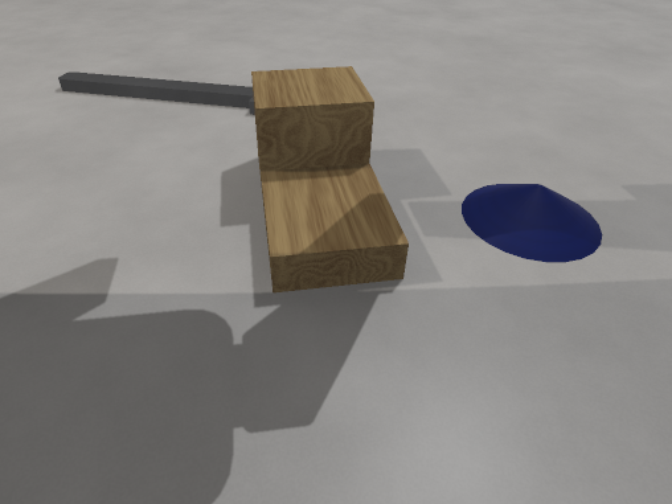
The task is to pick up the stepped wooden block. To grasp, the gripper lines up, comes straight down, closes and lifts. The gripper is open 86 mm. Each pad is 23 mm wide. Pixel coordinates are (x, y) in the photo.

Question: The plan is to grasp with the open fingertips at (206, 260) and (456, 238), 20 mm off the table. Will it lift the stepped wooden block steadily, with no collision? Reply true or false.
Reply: false
